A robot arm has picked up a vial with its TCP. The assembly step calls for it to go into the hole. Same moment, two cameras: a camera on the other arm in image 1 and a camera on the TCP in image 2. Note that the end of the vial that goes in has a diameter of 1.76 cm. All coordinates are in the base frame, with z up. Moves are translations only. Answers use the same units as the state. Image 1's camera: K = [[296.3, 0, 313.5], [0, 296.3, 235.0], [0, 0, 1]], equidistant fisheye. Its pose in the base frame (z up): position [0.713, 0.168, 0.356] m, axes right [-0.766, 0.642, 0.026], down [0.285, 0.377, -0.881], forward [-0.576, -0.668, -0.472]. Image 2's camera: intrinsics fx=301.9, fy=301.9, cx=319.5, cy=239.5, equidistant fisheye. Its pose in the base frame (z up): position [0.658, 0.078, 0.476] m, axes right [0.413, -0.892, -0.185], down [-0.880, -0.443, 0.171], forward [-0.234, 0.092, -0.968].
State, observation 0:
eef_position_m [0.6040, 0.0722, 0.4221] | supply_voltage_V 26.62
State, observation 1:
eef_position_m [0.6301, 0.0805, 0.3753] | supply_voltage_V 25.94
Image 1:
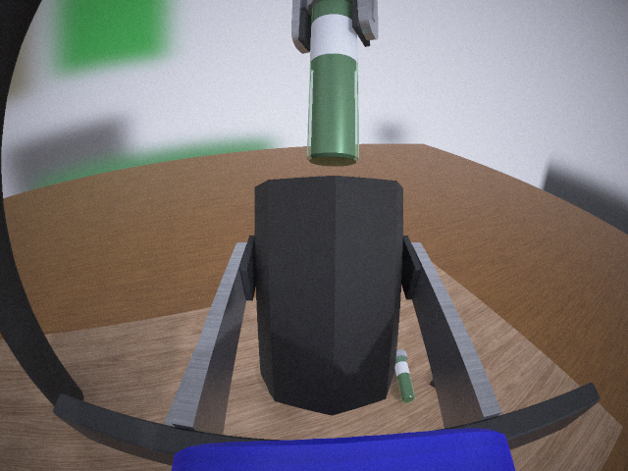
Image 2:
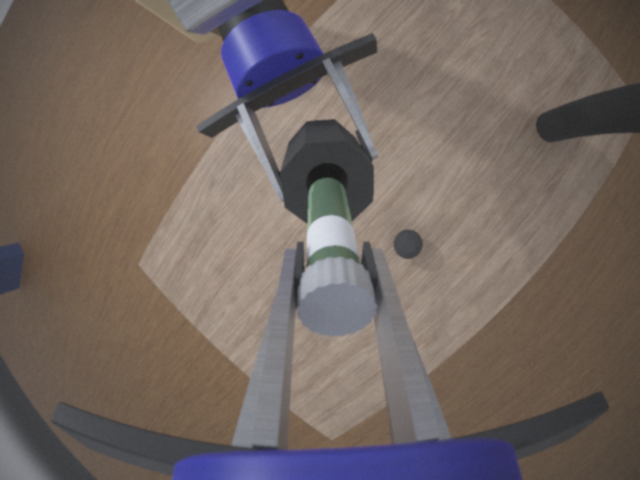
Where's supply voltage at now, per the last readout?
25.94 V
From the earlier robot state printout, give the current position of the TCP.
[0.6301, 0.0805, 0.3753]
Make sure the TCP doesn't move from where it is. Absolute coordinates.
[0.6301, 0.0805, 0.3753]
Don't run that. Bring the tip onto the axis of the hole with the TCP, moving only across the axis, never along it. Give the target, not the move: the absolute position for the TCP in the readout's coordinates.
[0.6325, 0.0808, 0.3761]
